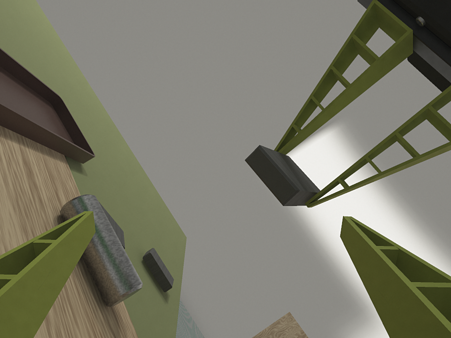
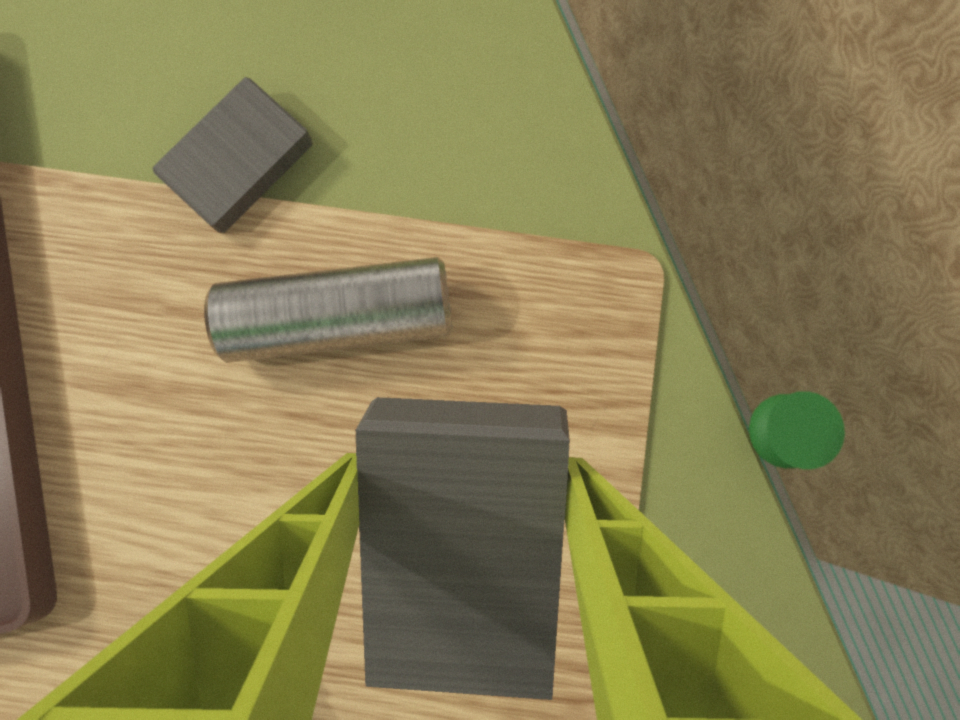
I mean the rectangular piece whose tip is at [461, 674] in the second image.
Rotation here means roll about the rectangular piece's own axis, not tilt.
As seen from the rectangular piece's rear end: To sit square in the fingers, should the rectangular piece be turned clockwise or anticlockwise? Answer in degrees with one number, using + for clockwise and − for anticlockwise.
-4
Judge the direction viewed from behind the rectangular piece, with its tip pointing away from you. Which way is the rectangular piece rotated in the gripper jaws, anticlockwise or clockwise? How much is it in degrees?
clockwise, 4°
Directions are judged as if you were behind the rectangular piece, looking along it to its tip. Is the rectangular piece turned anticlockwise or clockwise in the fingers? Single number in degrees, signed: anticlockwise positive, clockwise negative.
-4
